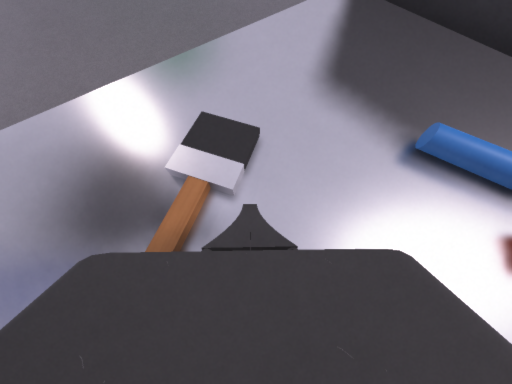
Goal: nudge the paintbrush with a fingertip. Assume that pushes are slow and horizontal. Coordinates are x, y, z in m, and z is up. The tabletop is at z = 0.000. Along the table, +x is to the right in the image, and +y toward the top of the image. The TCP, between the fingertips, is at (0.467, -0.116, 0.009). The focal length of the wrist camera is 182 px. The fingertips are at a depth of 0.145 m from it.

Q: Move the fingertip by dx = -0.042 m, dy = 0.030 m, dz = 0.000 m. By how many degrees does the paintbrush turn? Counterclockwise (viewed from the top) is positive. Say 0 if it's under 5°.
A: 0

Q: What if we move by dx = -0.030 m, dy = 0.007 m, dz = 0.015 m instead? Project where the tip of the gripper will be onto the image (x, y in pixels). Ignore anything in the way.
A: (209, 192)
